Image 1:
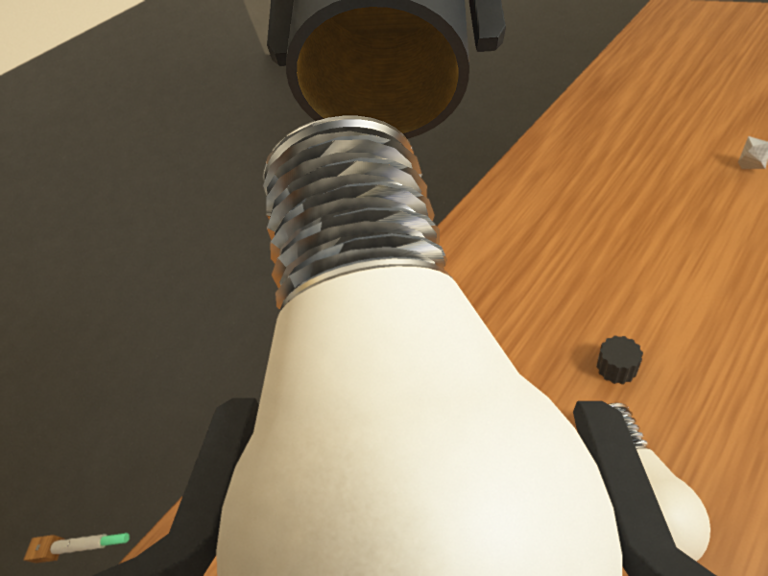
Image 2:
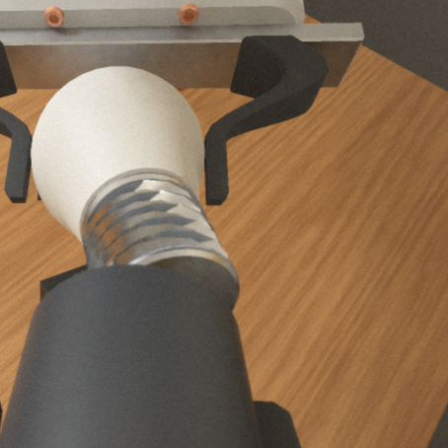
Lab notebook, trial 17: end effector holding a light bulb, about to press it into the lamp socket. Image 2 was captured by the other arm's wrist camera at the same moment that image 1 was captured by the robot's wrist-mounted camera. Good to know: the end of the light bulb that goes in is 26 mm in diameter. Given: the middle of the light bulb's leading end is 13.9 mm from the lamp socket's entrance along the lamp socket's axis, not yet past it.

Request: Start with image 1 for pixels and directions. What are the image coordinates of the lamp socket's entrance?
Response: x=377, y=81
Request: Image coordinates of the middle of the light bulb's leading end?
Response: x=340, y=170
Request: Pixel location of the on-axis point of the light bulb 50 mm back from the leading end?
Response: x=406, y=491
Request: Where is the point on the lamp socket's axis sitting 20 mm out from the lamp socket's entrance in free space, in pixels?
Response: x=374, y=182
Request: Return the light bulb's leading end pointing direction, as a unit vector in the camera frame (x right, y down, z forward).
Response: [-0.20, -0.89, 0.42]
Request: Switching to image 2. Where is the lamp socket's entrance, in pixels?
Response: x=132, y=346
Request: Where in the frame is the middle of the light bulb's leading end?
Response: x=170, y=308
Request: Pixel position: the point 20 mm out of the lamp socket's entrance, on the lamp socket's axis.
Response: x=135, y=262
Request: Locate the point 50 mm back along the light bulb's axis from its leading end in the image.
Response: x=120, y=168
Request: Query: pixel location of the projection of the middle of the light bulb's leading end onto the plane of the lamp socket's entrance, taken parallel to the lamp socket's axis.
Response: x=174, y=371
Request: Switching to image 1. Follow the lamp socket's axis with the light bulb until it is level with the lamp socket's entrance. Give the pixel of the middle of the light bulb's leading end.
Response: x=344, y=106
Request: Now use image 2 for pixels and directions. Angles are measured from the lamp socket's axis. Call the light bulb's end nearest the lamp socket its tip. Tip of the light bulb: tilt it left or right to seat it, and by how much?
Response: Left by 13°
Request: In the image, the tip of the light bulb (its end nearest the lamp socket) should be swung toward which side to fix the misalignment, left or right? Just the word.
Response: left
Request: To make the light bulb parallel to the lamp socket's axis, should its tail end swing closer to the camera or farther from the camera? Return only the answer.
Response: Farther
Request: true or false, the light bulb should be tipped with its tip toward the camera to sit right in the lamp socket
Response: true
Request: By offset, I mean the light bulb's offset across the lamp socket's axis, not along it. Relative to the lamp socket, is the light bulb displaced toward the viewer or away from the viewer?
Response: Away from the viewer
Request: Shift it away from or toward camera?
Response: Toward
